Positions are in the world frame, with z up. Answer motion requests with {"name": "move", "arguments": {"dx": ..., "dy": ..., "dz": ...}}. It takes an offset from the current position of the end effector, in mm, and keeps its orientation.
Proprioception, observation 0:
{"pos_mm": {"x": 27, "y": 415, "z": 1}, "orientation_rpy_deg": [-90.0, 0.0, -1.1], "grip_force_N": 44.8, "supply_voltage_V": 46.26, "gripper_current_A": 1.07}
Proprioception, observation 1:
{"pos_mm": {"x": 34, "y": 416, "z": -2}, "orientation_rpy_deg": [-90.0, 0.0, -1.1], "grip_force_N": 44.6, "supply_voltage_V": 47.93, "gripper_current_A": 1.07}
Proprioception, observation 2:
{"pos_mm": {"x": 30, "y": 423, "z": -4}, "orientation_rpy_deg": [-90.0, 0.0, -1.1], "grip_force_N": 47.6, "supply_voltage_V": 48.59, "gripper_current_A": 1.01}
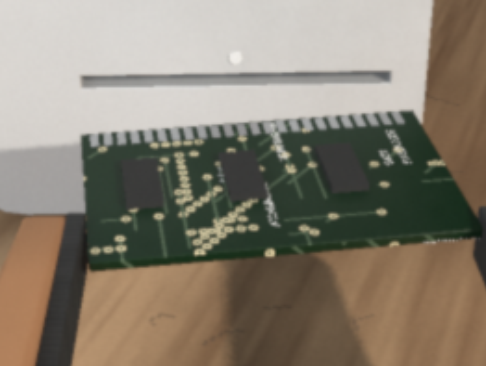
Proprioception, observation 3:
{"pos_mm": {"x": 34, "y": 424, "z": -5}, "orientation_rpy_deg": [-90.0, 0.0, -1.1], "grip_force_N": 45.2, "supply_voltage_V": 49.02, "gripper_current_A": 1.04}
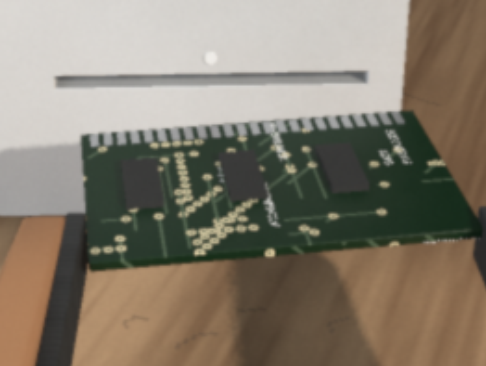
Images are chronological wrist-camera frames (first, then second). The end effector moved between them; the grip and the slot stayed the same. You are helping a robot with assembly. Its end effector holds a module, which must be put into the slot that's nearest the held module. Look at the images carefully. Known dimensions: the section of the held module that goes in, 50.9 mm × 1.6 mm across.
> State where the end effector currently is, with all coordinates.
{"x": 34, "y": 424, "z": -5}

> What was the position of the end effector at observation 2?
{"x": 30, "y": 423, "z": -4}

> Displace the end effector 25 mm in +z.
{"name": "move", "arguments": {"dx": 0, "dy": 0, "dz": 25}}

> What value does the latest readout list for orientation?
[-90.0, 0.0, -1.1]
